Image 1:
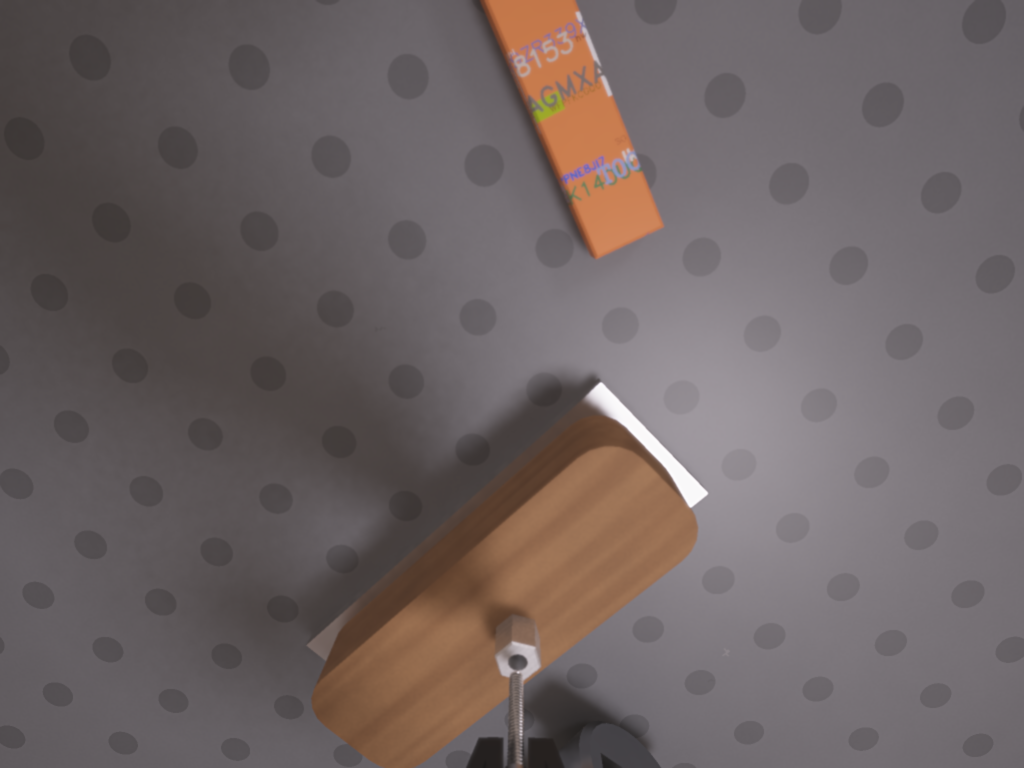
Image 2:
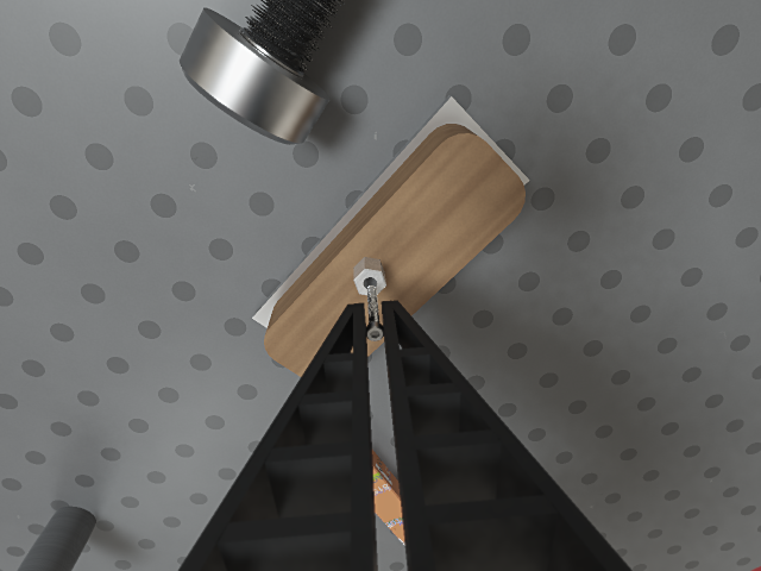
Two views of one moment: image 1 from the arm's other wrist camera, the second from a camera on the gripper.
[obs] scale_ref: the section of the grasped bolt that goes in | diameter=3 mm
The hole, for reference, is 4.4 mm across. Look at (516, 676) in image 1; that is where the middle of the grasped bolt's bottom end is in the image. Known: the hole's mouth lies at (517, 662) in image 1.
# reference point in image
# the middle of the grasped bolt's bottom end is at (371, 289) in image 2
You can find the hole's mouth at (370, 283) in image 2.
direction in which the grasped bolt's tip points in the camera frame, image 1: [0.01, -0.28, 0.96]
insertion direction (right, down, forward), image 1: [0.01, -0.28, 0.96]
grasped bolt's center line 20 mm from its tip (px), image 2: (374, 324)
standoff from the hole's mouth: 4.0 mm
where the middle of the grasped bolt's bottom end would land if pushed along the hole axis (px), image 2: (371, 283)
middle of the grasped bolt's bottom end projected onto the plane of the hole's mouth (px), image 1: (516, 662)

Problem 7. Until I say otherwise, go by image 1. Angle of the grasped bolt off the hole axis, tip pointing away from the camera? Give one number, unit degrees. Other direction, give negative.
0
